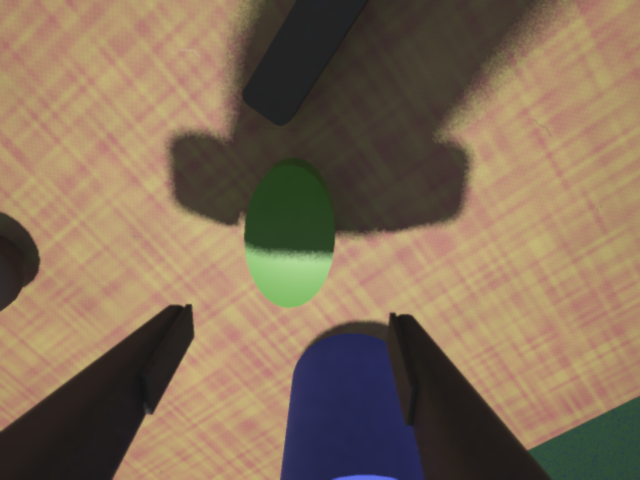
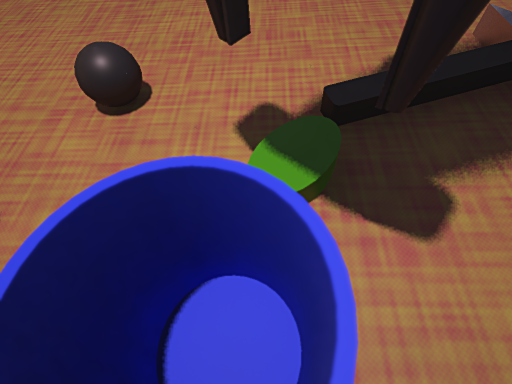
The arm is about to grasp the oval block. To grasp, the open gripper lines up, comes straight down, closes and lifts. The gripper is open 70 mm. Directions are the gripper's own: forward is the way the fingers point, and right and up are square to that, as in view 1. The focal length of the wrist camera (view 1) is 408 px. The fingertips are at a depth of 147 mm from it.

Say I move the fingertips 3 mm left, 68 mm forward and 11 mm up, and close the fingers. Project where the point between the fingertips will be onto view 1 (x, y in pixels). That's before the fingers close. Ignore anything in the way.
(295, 233)

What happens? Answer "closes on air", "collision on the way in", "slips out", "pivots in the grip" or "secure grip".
secure grip

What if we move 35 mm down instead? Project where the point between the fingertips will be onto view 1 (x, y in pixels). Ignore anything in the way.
(289, 402)

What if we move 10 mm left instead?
(261, 323)

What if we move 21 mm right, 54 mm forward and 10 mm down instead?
(342, 283)
